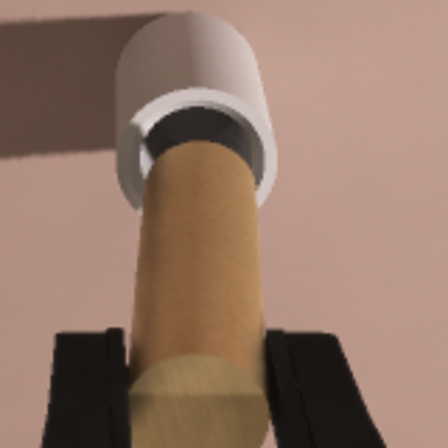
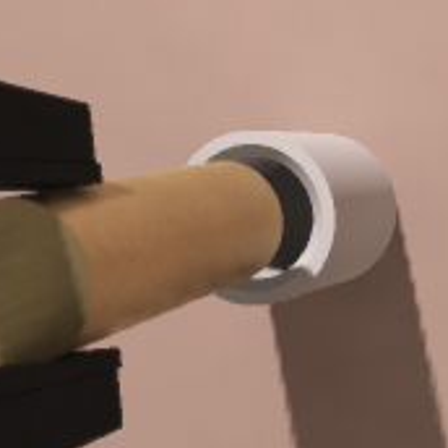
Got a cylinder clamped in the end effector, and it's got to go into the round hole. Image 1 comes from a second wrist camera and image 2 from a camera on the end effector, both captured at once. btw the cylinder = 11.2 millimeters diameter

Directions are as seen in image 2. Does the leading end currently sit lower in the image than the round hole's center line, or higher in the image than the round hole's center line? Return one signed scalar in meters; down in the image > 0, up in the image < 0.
0.0000
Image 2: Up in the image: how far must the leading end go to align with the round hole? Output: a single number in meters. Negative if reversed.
0.0000
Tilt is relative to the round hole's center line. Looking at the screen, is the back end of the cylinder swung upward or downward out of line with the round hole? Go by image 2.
downward
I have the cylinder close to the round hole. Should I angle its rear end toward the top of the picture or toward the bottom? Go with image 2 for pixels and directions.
Top
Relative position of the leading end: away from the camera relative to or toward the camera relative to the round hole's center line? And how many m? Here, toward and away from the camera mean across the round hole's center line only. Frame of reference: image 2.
0.0000 m
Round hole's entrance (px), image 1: (196, 163)
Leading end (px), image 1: (199, 192)
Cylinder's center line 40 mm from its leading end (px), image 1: (196, 415)
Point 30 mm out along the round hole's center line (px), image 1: (212, 305)
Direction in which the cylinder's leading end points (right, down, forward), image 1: [0.09, -0.39, 0.92]
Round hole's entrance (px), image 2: (251, 218)
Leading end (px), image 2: (224, 221)
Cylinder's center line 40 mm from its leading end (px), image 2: (14, 282)
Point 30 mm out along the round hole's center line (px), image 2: (119, 235)
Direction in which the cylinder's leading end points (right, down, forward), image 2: [0.23, -0.14, 0.96]
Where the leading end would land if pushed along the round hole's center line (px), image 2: (250, 218)
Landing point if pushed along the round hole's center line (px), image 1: (196, 162)
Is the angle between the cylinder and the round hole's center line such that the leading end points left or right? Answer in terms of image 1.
Right
